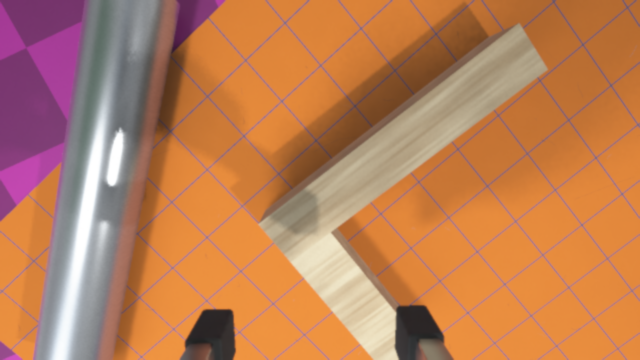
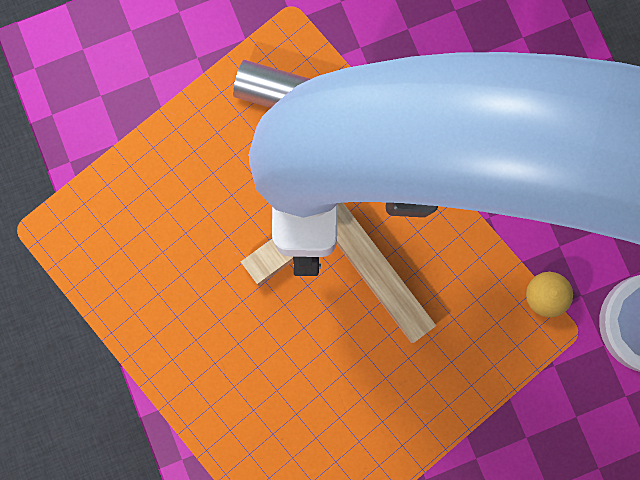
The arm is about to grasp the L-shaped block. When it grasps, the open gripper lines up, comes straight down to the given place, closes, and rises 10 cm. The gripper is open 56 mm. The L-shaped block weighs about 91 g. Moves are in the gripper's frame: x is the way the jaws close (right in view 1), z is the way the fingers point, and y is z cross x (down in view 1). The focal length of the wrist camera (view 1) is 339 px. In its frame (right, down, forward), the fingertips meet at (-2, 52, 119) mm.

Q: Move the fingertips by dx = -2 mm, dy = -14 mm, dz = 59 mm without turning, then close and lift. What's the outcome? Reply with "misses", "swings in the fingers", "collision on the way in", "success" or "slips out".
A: success
